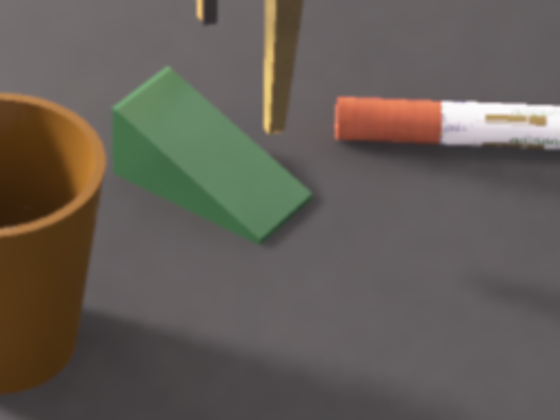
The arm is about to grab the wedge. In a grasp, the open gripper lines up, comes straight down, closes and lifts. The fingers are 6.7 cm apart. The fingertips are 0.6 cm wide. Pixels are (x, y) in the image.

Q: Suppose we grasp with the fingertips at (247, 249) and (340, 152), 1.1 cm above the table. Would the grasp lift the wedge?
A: No
